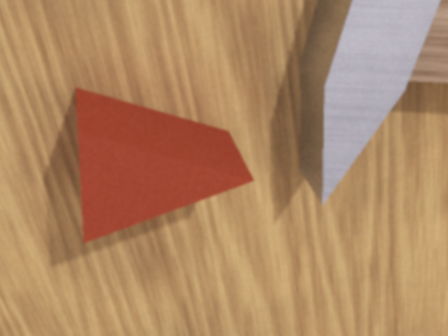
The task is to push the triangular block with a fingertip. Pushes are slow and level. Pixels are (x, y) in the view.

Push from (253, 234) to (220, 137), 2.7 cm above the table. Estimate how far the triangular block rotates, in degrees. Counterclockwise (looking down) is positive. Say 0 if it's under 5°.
33
